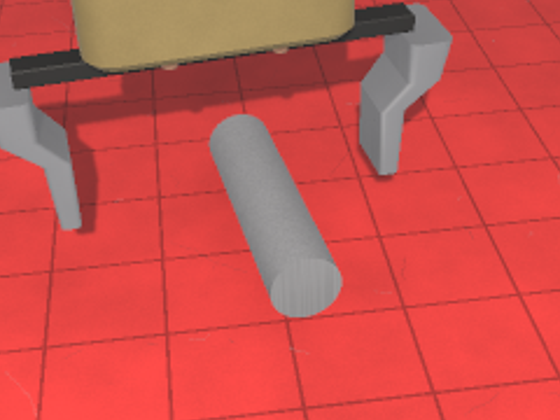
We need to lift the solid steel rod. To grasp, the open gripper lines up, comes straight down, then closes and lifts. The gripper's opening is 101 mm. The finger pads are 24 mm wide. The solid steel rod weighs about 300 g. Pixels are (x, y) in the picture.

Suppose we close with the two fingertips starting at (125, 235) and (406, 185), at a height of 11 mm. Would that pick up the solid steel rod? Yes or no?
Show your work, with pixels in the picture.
Way in: clear.
The fingers overlap it by 13 mm from their tips.
Width at the pads: 23 mm
Once gripped, the pads press on it head-on.
Weight: about 300 g
Center of mass: (269, 207), 0 mm horizontally from the middle of where it's gripped
The pads can hold that.
Answer: Yes
